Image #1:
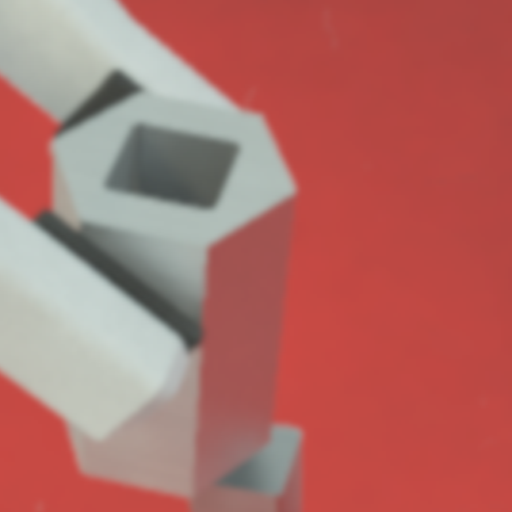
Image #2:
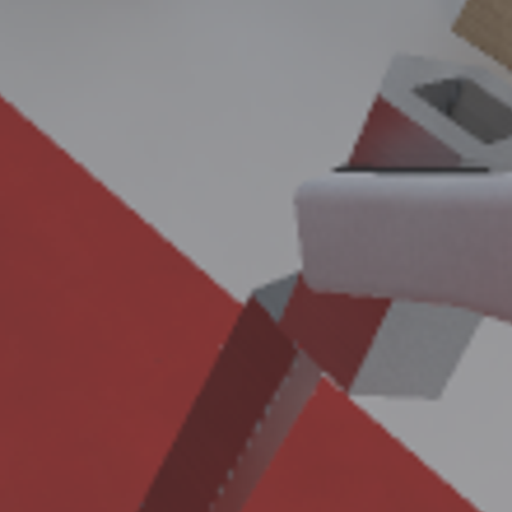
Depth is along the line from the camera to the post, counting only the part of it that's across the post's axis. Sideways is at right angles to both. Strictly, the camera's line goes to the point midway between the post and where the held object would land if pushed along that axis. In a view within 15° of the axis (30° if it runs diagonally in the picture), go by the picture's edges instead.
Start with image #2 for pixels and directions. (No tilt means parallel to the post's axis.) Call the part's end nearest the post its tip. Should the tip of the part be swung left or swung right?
It should be swung left.
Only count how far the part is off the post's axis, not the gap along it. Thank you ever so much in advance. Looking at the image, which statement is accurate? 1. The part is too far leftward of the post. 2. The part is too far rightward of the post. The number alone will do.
2
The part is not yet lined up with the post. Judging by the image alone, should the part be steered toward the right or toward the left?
Toward the left
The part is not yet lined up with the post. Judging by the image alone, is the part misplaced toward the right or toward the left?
Toward the right
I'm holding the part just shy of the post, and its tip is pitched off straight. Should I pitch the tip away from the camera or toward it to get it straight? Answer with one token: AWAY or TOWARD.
AWAY
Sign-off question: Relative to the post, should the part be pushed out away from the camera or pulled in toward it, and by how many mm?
Out away from the camera, 3 mm
